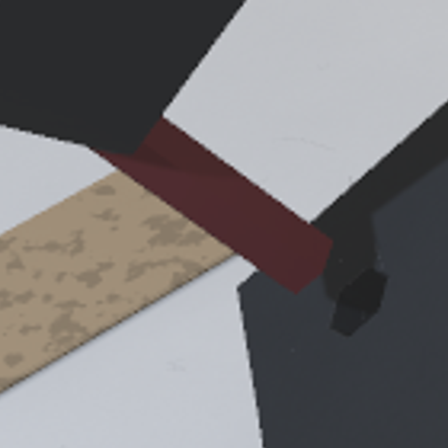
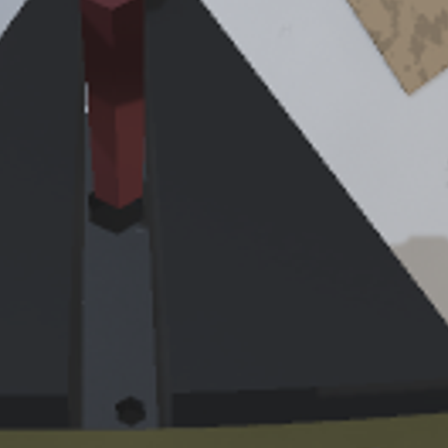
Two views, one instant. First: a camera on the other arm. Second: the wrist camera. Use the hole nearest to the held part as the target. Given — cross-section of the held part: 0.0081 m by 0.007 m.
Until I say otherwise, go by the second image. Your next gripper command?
Roll the held part 3° counterclockwise, as seen from its rear end. Then slide it straight in.
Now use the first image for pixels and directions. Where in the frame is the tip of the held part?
(306, 262)
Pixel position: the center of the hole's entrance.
(357, 301)
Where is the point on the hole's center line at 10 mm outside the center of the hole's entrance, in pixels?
(293, 255)
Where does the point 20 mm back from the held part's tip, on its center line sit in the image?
(173, 166)
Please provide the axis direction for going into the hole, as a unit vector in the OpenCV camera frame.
[0.64, 0.54, 0.55]
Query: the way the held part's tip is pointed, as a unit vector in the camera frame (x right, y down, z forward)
[0.62, 0.54, 0.56]
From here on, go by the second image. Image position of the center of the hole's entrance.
(115, 206)
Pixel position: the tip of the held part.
(118, 182)
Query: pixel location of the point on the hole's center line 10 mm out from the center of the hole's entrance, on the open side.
(115, 176)
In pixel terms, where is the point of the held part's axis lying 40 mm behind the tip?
(113, 37)
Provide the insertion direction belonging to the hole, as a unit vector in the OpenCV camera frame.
[-0.01, 0.60, 0.80]
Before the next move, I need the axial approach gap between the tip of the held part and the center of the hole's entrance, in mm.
7.9 mm
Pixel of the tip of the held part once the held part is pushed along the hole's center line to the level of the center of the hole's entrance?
(118, 205)
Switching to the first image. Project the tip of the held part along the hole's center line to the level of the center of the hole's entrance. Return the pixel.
(357, 298)
